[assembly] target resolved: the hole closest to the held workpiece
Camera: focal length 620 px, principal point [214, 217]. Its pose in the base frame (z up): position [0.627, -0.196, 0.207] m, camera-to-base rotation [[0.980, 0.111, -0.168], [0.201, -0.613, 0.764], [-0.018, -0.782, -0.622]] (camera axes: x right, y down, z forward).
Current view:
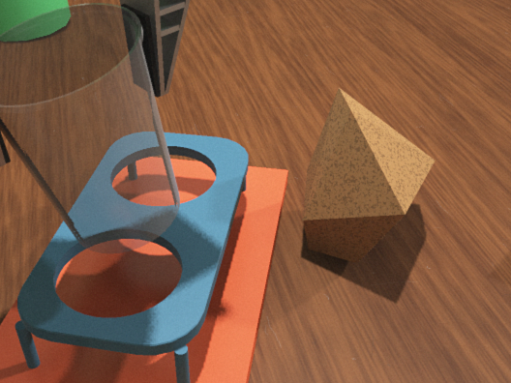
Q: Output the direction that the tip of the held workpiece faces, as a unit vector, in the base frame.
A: [0.16, 0.16, -0.97]

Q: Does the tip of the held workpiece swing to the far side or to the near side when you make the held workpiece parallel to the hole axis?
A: Near side

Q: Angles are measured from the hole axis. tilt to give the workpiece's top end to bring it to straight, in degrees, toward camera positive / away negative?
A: -5.0°

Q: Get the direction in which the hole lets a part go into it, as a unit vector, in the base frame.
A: [0.00, 0.00, -1.00]

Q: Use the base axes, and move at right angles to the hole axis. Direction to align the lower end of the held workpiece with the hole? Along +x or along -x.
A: -x

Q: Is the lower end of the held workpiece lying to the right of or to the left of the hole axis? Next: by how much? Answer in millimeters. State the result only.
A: Right, 6 mm

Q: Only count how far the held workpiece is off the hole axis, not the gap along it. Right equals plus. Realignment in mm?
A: -6 mm

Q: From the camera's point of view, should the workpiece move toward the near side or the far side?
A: Toward the near side.

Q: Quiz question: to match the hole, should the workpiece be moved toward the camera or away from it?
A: Toward it

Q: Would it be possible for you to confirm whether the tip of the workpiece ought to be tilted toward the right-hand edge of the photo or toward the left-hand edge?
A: It ought to be tilted toward the left-hand edge.

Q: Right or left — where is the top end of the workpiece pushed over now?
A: It is pushed over to the left.

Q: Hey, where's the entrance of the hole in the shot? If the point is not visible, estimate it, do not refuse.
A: [118, 269]

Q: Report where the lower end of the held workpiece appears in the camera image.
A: [125, 210]

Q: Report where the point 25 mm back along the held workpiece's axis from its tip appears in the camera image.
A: [104, 162]

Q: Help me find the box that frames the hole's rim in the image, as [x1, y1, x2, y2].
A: [53, 229, 181, 317]

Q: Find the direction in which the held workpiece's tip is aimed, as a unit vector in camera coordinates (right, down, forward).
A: [0.21, 0.68, 0.70]

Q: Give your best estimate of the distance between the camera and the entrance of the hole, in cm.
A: 25.2 cm

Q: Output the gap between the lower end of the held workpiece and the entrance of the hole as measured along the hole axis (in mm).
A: 24 mm

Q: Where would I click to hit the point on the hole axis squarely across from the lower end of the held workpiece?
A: [111, 223]

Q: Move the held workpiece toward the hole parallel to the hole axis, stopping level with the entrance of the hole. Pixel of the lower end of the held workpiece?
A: [132, 256]

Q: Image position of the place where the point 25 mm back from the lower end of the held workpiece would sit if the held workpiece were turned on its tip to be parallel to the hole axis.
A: [118, 156]
